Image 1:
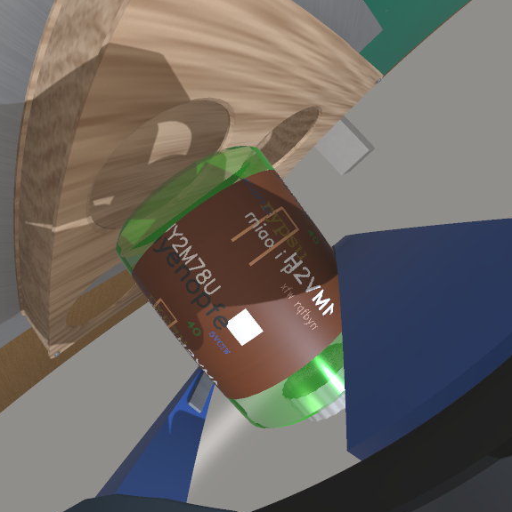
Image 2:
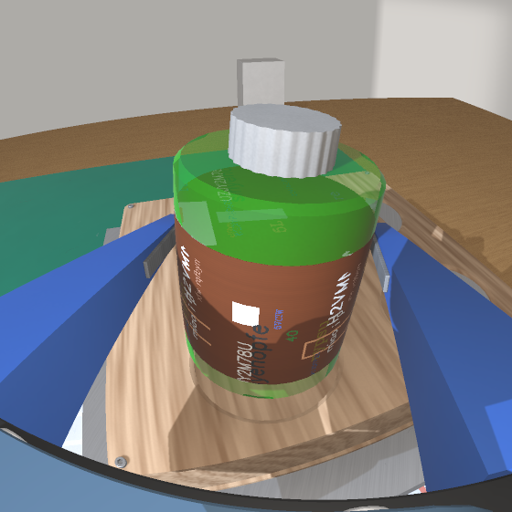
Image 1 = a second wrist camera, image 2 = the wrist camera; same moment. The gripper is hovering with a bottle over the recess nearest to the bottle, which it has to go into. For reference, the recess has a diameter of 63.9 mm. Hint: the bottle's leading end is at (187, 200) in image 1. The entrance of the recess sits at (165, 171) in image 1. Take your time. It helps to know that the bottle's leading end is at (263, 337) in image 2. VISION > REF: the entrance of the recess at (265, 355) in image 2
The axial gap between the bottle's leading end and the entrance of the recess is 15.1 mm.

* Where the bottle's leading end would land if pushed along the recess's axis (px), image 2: (265, 358)
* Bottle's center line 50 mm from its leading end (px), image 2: (272, 235)
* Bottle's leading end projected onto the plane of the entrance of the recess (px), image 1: (163, 171)
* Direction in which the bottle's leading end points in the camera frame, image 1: [-0.59, -0.80, -0.12]
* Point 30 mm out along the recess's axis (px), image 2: (261, 310)
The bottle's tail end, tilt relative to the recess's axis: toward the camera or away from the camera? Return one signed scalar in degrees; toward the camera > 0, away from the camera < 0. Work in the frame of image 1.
-4.3
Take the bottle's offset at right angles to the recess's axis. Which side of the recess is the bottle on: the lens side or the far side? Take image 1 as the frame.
the lens side
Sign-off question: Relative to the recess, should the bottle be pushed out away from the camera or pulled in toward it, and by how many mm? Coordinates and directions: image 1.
Out away from the camera, 1.3 mm
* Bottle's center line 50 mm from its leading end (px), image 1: (270, 313)
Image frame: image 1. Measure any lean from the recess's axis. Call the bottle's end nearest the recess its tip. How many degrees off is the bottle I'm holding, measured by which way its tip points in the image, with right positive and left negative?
5.1°
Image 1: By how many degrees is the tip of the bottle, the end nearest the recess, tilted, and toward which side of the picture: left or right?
5.1° to the right
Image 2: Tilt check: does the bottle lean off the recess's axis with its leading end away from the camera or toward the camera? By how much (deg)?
Toward, 1.2 degrees
